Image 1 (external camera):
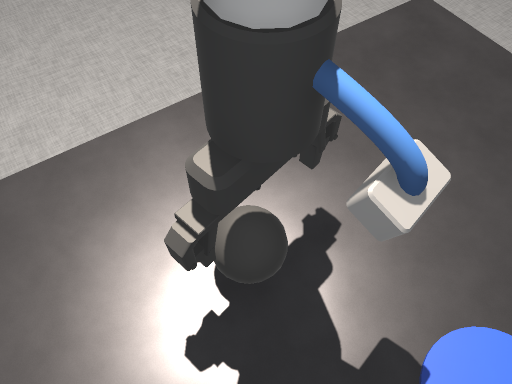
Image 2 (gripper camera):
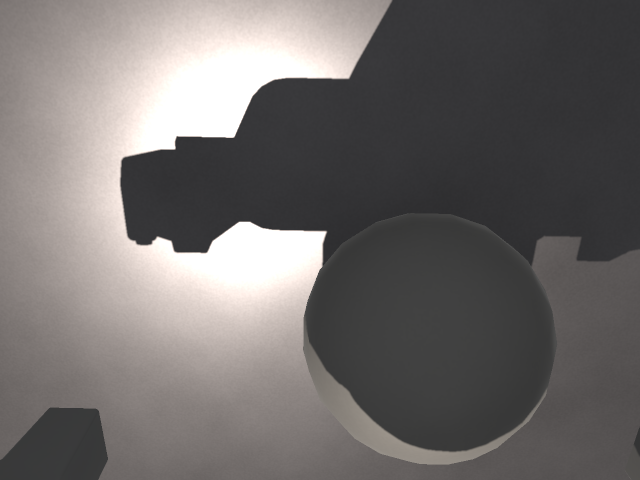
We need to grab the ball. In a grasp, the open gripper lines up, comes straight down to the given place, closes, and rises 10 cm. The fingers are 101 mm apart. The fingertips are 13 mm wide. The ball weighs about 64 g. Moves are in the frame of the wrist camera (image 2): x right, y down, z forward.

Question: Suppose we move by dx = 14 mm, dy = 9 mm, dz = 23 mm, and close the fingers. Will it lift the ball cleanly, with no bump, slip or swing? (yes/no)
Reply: no

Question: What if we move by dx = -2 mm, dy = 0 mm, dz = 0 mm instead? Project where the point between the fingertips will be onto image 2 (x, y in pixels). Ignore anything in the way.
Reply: [357, 441]

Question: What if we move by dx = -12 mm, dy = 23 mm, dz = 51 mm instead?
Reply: [311, 451]

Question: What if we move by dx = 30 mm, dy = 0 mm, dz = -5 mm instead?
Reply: [537, 451]
